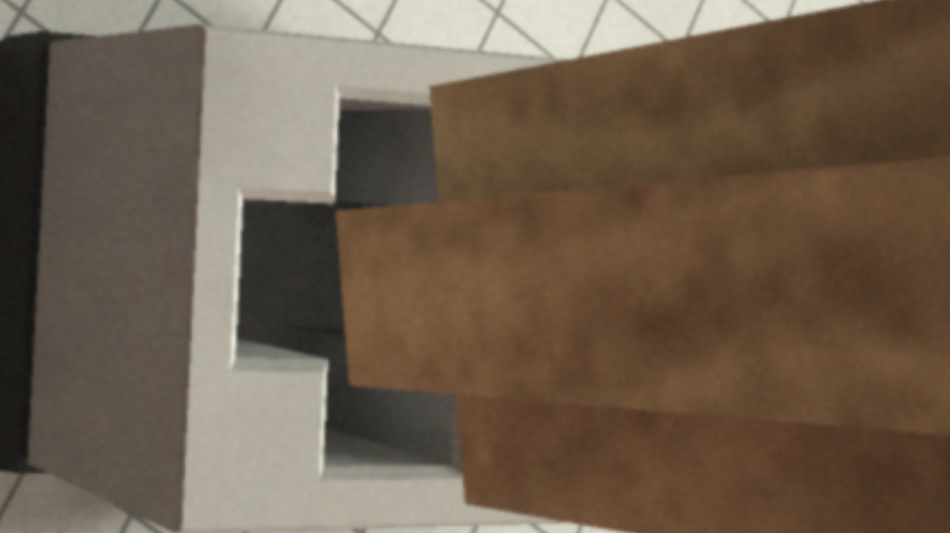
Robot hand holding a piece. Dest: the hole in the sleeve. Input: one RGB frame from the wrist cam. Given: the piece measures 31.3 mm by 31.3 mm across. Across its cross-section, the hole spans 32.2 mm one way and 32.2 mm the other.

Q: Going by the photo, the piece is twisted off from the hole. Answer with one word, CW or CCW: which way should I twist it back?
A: CW

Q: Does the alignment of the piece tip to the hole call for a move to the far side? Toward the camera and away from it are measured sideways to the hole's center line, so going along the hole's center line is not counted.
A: Yes

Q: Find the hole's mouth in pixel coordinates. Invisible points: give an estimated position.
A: (402, 284)

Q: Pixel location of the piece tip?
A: (509, 288)

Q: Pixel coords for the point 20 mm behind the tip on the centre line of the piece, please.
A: (722, 286)

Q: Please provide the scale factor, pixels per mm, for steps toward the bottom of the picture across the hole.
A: 11.3

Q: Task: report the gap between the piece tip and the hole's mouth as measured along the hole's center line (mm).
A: 17.7

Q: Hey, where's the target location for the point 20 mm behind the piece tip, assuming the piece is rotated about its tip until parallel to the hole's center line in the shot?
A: (723, 317)

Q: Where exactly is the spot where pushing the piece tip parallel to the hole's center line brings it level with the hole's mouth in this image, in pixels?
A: (367, 269)
